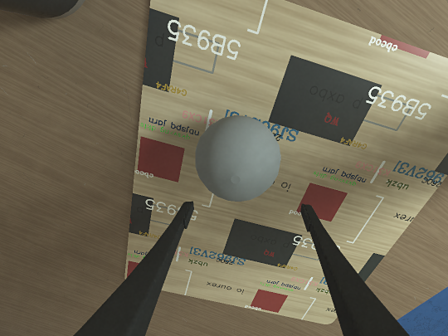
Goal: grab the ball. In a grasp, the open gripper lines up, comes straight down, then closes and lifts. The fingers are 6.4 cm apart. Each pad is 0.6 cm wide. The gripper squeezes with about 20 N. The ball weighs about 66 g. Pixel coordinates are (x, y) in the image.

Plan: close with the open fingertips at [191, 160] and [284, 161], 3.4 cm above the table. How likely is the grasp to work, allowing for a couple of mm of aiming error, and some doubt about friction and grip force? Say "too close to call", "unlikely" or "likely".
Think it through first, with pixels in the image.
Way in: clear.
The fingers overlap it by 2.5 cm from their tips.
Width at the pads: 5.8 cm
Once gripped, the pads press on it about 10° from head-on.
Weight: about 66 g
Center of mass: [238, 158], 0.0 cm horizontally from the middle of where it's gripped
The pads can hold that.
Answer: likely
